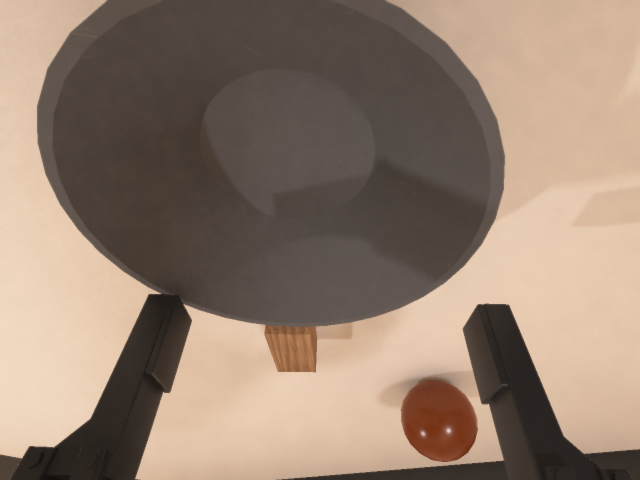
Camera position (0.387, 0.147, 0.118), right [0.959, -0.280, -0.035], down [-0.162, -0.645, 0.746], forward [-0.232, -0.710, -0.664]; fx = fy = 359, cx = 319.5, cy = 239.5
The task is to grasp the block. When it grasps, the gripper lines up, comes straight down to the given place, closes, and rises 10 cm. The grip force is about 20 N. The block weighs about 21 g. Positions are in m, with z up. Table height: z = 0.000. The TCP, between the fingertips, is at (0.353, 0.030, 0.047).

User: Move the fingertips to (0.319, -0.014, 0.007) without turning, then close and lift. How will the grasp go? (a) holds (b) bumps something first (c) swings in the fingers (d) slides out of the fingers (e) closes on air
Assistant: e
